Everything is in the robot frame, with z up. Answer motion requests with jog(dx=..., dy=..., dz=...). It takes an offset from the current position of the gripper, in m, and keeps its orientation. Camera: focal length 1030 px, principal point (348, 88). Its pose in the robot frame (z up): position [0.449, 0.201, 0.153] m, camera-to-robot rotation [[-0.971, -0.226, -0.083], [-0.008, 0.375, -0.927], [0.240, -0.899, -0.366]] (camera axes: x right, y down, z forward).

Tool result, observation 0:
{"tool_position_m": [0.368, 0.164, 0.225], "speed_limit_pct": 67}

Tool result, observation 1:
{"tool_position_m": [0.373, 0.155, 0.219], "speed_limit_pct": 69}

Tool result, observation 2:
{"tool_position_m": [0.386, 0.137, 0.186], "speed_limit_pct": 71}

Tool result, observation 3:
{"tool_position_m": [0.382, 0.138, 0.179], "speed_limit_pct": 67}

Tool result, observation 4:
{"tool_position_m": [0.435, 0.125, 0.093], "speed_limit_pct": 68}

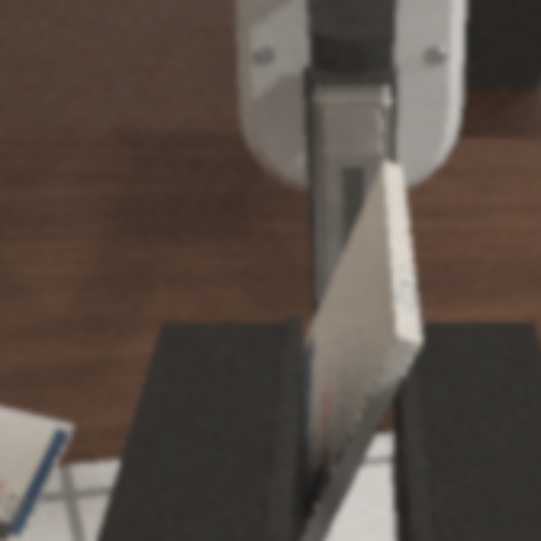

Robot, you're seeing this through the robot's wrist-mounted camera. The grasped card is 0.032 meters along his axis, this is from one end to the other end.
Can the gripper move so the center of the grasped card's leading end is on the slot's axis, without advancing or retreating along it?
jog(dx=-0.001, dy=0.000, dz=-0.006)
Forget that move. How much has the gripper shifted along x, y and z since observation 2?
[0.049, -0.012, -0.093]
